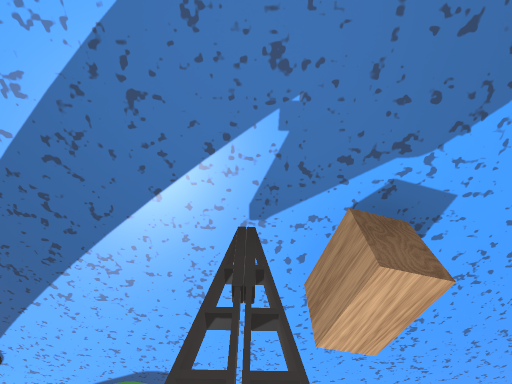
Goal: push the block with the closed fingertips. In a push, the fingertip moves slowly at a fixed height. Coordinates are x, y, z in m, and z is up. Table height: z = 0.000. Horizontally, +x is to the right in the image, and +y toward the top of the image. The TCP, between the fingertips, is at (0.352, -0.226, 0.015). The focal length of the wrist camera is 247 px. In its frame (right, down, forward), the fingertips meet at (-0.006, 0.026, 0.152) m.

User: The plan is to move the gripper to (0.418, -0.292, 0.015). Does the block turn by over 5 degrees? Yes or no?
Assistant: Yes
